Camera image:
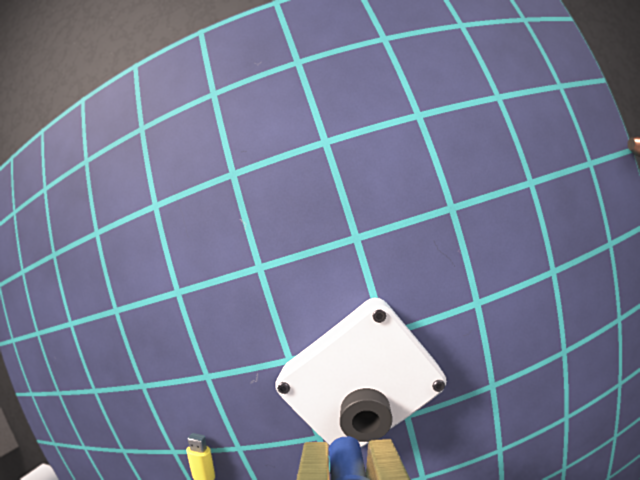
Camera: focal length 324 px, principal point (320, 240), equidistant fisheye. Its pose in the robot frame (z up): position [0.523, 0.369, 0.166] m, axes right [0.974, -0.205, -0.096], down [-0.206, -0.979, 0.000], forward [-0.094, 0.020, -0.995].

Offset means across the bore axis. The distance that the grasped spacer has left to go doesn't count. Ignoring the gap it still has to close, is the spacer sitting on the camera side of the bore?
No
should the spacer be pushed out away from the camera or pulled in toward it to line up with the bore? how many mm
pulled in toward the camera, 1.1 mm
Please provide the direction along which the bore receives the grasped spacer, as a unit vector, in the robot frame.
[0.00, 0.00, -1.00]
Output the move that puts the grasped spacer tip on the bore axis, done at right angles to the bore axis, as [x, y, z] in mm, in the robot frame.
[9.4, -0.4, 0.0]
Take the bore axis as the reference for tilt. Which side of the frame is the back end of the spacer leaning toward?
Right
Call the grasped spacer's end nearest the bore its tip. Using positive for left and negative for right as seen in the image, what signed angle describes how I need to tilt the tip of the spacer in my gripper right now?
-5°
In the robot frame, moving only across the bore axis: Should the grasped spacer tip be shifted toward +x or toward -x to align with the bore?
+x
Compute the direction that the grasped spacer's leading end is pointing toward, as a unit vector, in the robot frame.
[-0.09, 0.02, -1.00]
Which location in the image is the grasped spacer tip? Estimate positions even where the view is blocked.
(344, 448)
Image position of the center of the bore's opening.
(366, 422)
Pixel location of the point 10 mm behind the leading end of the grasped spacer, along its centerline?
(346, 462)
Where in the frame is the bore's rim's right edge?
(380, 421)
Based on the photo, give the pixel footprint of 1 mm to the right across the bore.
2.2
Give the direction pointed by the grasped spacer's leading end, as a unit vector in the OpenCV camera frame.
[0.00, 0.00, 1.00]
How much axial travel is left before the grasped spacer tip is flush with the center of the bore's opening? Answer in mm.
19.5 mm
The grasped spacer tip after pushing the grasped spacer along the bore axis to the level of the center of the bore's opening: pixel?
(346, 424)
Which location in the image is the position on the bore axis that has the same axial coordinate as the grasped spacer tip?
(367, 445)
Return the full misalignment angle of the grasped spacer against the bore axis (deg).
5
